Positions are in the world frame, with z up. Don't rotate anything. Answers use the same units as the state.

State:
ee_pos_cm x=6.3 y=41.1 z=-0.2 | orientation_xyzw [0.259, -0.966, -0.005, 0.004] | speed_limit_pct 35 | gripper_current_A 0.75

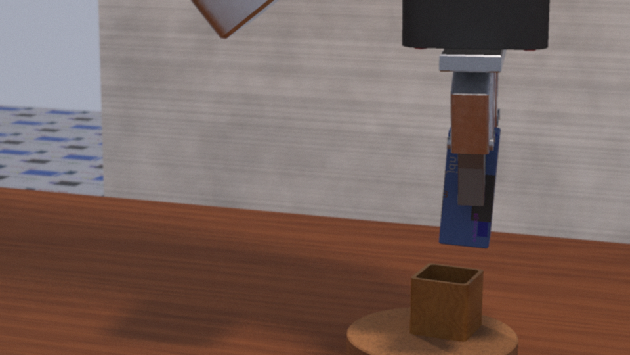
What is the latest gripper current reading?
0.75 A

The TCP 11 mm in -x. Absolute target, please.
x=5.2 y=41.1 z=-0.2
